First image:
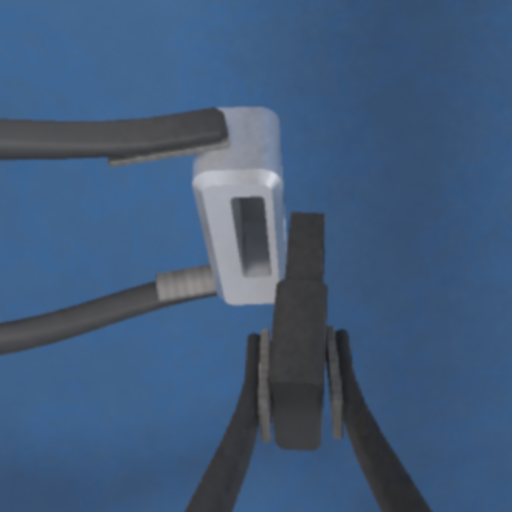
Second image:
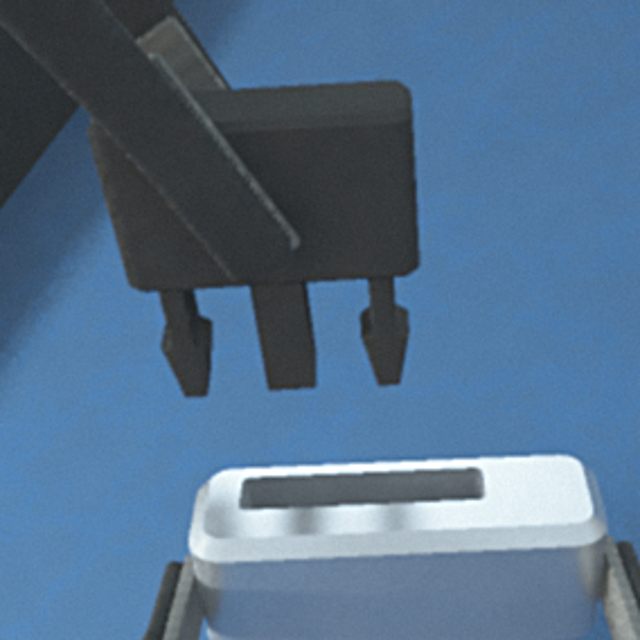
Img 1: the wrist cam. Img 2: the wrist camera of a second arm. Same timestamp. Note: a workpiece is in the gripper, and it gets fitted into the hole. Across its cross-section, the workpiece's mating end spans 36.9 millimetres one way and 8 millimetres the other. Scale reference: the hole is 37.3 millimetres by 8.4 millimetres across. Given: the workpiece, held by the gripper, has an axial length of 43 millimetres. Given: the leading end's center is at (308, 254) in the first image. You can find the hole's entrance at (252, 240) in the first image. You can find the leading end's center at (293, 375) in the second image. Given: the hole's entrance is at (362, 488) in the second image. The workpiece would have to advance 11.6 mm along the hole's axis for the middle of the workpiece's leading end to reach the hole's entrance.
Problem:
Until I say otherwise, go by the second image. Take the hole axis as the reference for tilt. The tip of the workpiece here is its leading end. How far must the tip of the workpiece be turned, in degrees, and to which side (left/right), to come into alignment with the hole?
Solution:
2 degrees, left
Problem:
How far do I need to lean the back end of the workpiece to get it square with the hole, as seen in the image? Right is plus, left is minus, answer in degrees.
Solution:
2°
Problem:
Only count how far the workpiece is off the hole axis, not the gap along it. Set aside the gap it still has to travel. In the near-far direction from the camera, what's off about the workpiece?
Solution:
It's too far from the camera.
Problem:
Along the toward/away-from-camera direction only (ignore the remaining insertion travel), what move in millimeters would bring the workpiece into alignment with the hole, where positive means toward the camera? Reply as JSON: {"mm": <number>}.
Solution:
{"mm": 15}
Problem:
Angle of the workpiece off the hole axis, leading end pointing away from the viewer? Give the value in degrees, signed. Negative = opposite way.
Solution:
6
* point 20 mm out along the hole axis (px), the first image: (253, 306)
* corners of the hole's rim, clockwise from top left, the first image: (229, 197), (264, 196), (272, 276), (242, 277)
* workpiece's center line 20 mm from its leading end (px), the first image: (303, 325)
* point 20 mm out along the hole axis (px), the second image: (354, 376)
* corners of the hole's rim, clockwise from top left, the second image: (242, 476), (482, 466), (487, 499), (237, 510)
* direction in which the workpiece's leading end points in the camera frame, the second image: [0.04, 0.68, 0.73]
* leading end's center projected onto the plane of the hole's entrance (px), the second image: (300, 436)
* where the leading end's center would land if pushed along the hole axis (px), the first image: (306, 215)
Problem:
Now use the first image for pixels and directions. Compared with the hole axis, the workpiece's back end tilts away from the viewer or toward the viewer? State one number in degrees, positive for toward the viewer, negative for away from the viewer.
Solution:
1
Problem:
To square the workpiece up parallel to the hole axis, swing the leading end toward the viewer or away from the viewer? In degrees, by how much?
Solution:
1 degree toward
